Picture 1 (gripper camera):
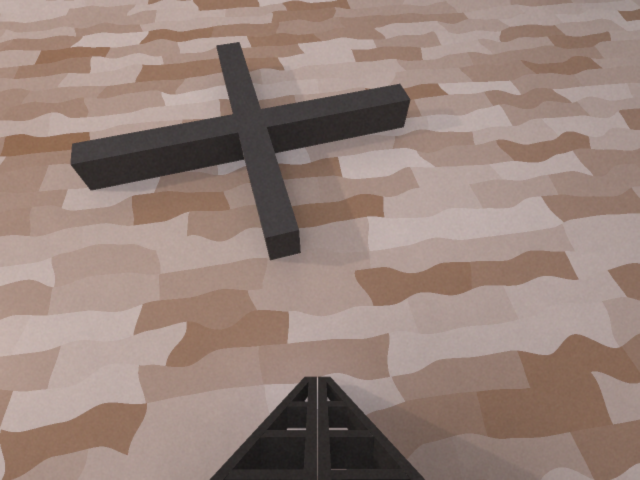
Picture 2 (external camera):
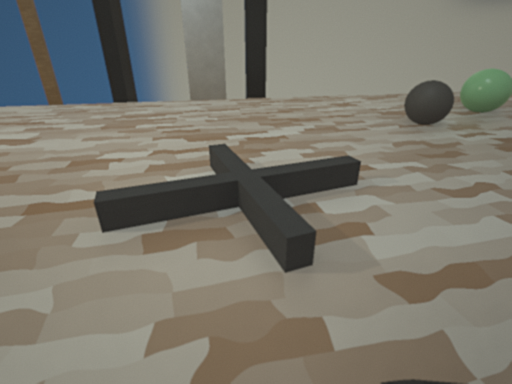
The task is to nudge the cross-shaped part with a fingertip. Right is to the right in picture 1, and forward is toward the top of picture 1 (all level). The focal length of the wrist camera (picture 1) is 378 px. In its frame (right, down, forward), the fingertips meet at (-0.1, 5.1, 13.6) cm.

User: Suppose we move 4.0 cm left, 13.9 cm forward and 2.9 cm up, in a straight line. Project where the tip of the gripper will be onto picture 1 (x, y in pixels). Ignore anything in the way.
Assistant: (236, 75)

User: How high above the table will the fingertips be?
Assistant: 3.3 cm

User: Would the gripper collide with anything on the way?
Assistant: Yes.

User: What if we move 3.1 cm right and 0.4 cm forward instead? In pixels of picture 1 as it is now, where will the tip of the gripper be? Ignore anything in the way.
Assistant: (401, 372)

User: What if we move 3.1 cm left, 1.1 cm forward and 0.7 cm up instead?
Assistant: (230, 346)
